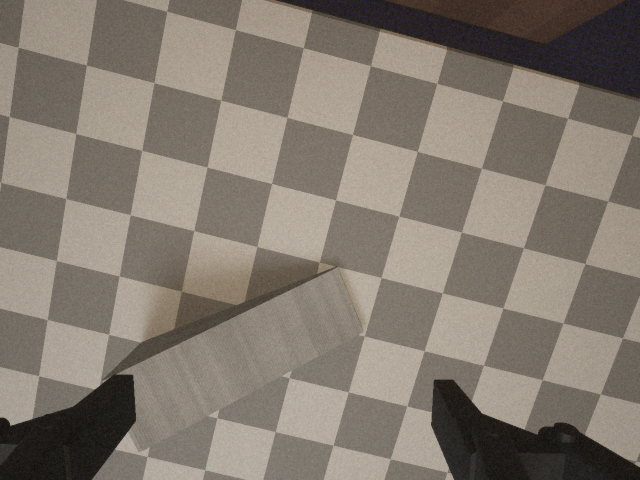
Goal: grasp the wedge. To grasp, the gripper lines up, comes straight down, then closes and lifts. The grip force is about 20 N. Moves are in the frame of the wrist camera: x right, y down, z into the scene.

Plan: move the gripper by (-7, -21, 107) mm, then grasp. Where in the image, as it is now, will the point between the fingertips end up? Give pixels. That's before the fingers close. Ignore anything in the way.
(286, 283)

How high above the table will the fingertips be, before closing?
9 mm

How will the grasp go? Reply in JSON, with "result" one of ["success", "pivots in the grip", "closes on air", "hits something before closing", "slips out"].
{"result": "slips out"}
